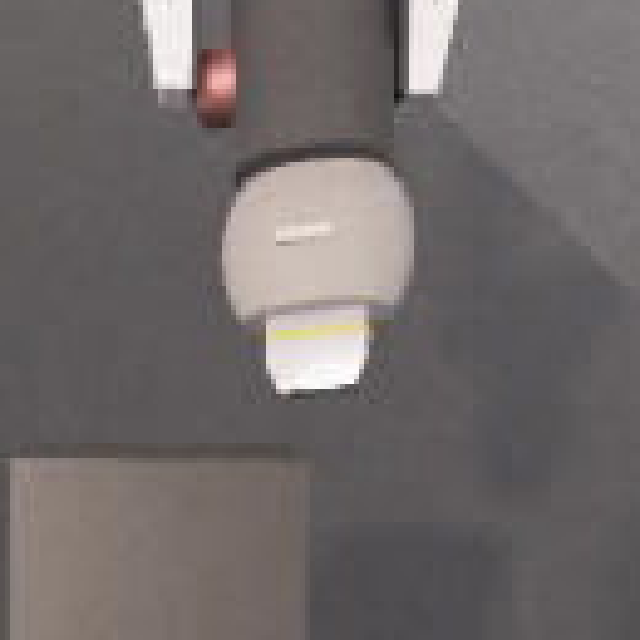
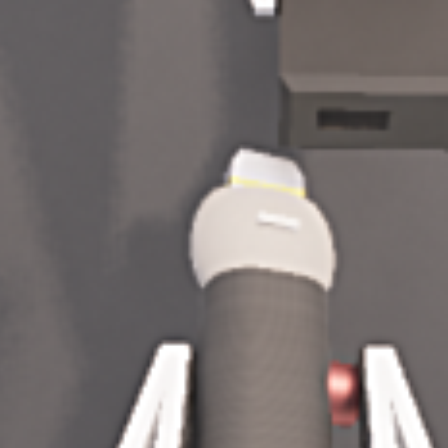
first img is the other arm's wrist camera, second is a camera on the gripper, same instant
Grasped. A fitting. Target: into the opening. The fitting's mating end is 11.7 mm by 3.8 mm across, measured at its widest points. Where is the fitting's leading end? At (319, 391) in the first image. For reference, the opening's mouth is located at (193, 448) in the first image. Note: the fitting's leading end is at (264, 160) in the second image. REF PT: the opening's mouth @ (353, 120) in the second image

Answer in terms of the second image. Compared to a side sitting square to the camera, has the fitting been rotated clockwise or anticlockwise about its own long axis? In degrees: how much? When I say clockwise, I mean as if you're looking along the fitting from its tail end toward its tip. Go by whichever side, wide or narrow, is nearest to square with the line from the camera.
clockwise, 18°

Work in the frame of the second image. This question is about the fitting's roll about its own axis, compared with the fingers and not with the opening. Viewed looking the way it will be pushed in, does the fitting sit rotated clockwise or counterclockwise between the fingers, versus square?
clockwise

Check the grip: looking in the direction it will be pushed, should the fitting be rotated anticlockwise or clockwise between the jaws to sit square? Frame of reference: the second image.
It should be rotated anticlockwise between the jaws.

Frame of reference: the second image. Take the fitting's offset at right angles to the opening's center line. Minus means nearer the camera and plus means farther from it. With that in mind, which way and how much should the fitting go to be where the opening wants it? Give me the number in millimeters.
-2 mm

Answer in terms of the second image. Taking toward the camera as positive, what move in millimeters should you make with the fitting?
2 mm

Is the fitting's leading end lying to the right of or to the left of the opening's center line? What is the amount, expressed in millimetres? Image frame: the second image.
left, 15 mm

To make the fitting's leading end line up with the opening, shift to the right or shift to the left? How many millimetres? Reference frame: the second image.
right, 15 mm

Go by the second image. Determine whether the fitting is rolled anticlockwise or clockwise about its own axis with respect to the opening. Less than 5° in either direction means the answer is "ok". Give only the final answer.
clockwise

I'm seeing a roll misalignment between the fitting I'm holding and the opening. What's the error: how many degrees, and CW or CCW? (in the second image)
19° CW

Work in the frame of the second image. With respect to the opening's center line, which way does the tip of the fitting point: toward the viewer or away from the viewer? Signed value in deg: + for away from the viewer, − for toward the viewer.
-11

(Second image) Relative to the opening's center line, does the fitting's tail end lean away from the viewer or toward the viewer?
away

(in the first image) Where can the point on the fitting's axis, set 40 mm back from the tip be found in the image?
(313, 66)

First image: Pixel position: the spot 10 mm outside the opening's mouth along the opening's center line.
(193, 357)

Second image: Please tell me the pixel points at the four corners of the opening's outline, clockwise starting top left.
(317, 109), (391, 110), (389, 130), (316, 129)

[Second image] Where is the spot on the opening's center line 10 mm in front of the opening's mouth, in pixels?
(356, 161)

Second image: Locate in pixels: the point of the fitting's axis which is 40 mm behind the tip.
(262, 387)

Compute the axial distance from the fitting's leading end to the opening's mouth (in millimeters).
7 mm

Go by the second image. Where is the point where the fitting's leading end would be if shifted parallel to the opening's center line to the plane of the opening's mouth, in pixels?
(265, 132)

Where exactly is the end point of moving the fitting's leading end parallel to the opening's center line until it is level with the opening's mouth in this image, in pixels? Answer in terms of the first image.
(318, 451)
